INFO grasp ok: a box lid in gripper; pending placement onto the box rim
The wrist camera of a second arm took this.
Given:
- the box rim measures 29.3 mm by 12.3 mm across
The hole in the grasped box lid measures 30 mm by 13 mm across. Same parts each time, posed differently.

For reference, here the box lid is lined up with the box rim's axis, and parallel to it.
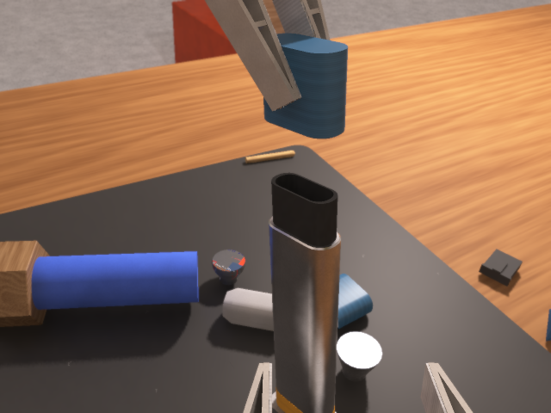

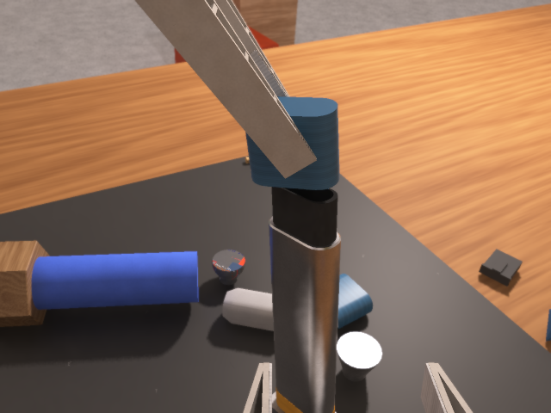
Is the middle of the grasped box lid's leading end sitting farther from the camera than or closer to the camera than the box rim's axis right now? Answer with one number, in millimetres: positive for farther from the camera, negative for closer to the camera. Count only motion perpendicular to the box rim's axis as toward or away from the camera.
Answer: -3.2
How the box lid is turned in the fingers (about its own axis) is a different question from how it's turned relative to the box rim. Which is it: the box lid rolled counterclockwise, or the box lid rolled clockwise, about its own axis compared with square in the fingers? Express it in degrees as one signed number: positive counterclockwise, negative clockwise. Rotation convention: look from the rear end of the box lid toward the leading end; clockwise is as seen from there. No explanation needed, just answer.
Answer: -19
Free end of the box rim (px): (303, 187)

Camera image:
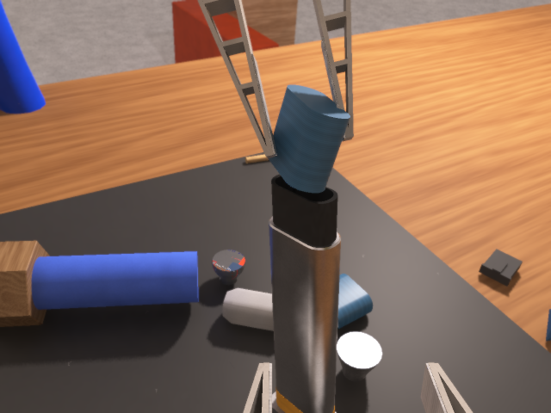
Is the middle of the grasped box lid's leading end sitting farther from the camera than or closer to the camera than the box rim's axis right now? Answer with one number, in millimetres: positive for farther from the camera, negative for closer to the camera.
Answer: 0.6
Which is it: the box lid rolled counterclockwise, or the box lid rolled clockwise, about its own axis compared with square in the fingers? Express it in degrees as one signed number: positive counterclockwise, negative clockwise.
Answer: 19
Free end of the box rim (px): (303, 187)

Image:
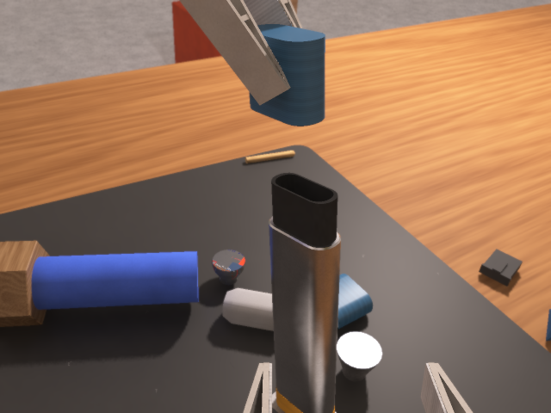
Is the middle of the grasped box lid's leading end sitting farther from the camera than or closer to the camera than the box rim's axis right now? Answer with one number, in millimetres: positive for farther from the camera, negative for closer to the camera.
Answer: 6.4
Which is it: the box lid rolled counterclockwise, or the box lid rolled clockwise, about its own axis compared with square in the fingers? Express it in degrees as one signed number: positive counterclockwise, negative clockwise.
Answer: -27
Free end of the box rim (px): (303, 187)

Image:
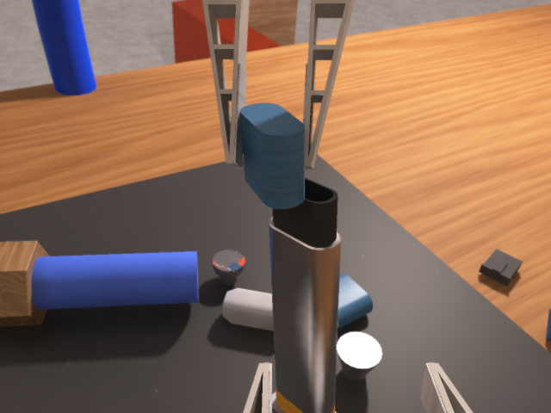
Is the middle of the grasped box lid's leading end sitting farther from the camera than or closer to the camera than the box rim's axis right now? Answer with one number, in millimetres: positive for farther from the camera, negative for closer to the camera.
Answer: -0.5
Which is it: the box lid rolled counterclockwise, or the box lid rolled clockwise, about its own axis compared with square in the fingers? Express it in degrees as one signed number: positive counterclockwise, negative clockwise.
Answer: 31
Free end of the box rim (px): (303, 187)

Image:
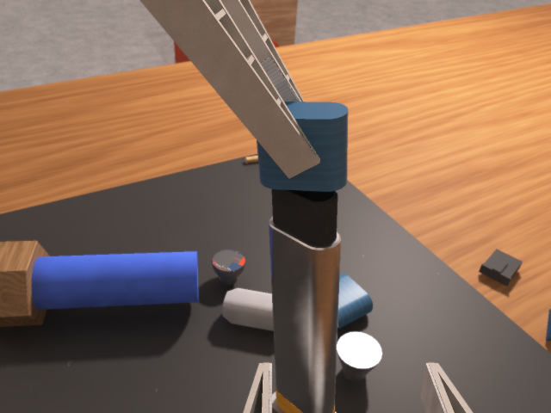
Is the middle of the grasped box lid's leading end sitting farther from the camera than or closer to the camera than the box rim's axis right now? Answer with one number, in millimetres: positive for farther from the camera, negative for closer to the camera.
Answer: 0.3
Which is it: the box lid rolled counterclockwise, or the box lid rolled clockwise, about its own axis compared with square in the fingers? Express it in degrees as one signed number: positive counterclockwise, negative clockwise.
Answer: -4
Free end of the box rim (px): (303, 187)

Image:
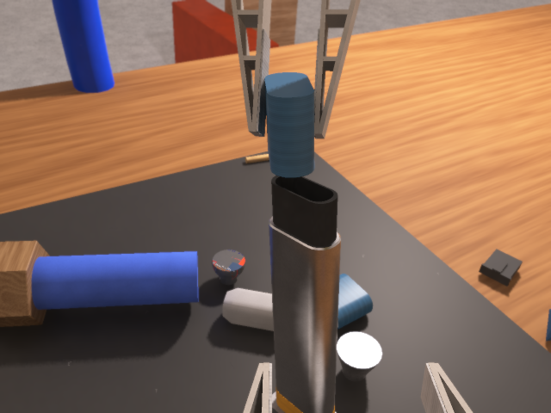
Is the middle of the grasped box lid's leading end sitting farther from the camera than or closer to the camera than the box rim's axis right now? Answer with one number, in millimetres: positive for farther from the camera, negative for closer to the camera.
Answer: 1.1
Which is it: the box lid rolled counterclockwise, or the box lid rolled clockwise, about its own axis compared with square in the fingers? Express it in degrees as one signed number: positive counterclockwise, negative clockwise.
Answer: 14
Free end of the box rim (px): (303, 187)
